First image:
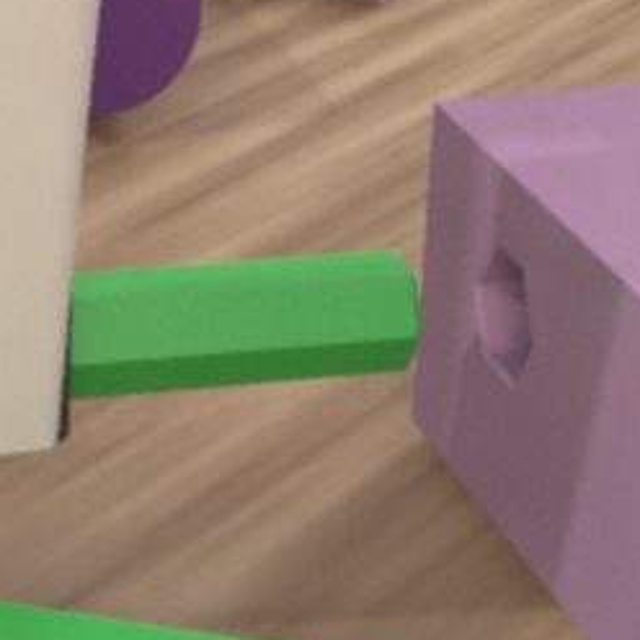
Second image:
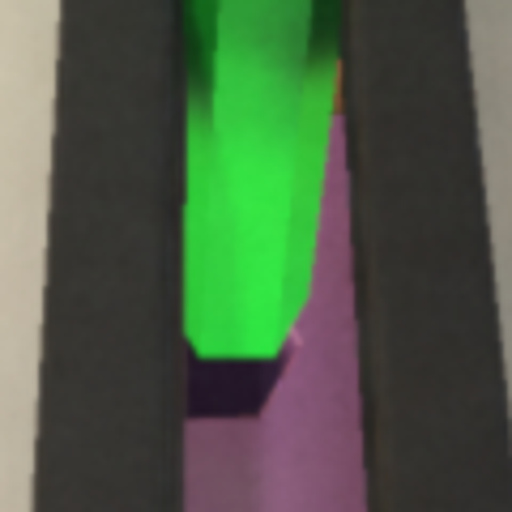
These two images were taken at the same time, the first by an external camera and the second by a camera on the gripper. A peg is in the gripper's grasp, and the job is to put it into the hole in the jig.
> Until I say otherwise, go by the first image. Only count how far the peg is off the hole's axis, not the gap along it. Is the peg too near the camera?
No
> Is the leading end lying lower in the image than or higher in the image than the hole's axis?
higher
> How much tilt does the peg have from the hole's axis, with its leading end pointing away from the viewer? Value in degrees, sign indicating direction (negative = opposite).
-3
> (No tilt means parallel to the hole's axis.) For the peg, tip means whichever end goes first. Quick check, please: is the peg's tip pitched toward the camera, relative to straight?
Yes
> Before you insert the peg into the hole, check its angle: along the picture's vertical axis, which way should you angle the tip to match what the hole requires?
Up
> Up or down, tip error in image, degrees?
Down 2°
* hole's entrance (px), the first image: [502, 314]
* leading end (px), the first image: [406, 309]
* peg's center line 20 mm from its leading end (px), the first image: [146, 330]
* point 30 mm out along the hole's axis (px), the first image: [118, 356]
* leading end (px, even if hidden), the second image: [236, 300]
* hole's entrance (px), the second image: [217, 345]
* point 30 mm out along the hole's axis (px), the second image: [201, 99]
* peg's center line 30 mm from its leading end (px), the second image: [256, 34]
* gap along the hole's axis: 7.2 mm
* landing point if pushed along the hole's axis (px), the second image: [238, 353]
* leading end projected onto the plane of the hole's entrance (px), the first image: [495, 300]
